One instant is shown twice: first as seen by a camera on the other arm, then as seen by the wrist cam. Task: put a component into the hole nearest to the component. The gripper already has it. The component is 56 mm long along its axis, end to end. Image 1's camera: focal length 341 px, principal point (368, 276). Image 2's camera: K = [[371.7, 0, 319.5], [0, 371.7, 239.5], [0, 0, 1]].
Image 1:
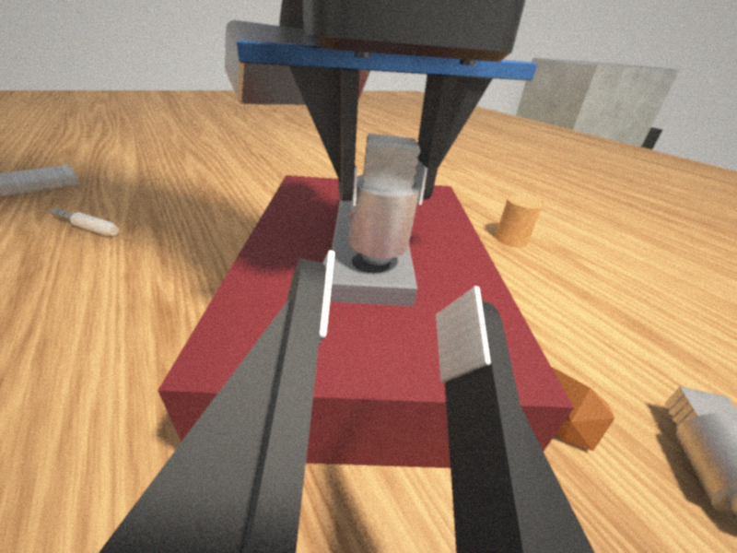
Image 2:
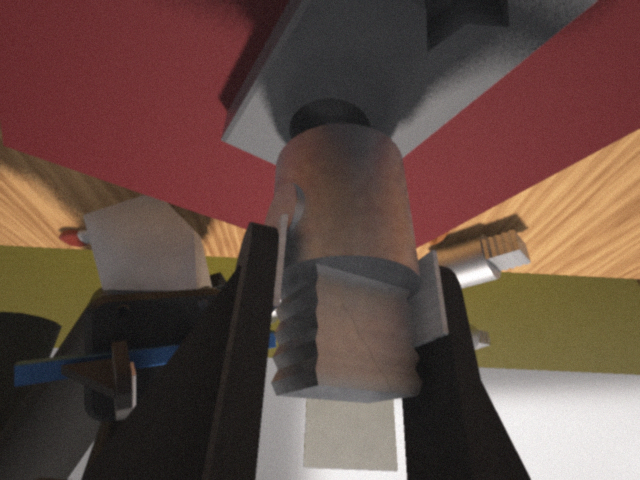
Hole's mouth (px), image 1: (371, 262)
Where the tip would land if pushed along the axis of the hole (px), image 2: (338, 136)
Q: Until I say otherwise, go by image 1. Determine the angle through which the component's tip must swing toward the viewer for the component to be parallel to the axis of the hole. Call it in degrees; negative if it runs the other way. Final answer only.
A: -1
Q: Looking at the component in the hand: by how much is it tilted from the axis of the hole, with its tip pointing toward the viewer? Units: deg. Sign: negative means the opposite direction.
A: +1
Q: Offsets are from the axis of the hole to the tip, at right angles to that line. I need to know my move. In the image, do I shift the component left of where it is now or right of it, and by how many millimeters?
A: Left of it, 2.2 mm
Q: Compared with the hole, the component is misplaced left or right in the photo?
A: Right
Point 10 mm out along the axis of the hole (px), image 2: (328, 164)
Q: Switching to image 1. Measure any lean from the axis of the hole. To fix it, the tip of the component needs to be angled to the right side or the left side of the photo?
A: It needs to be angled to the right side.
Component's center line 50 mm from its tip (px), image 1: (390, 153)
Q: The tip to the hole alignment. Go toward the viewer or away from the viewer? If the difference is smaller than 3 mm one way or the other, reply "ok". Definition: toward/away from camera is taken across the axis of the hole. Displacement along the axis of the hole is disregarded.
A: ok
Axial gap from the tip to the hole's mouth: 2.4 mm
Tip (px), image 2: (337, 143)
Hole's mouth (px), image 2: (329, 132)
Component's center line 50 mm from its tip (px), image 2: (346, 360)
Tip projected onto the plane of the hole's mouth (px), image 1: (375, 262)
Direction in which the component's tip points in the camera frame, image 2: [0.00, -0.87, 0.50]
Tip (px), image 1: (376, 257)
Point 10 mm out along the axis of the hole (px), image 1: (372, 244)
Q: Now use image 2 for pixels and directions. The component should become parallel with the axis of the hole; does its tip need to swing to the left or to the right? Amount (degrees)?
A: Right, 2°
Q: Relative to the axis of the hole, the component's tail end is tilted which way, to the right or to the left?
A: Right
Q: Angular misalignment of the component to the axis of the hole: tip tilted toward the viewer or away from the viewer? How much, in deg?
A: Toward, 1°
